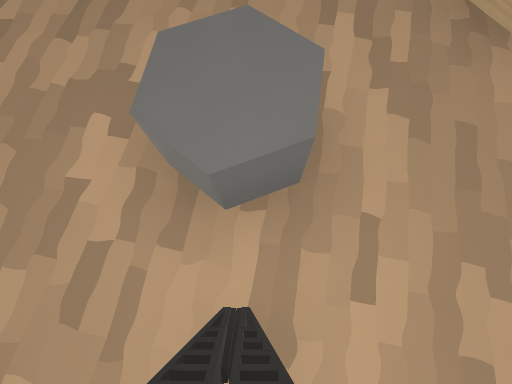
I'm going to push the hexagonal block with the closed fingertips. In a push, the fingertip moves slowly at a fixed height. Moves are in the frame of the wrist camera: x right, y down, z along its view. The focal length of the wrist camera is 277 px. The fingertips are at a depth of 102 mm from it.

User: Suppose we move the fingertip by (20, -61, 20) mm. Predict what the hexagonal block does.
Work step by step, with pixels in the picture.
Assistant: The push goes from (236, 313) to (284, 154).
In the picture, it goes mostly up.
The center of mass is at (235, 114). Projected to the push's height, it's at (237, 126).
The push's line passes right of the center of mass.
Pushing up, right of the center of mass, turns it counterclockwise.
Answer: It slides, and turns counterclockwise by about 20° (seen from above).
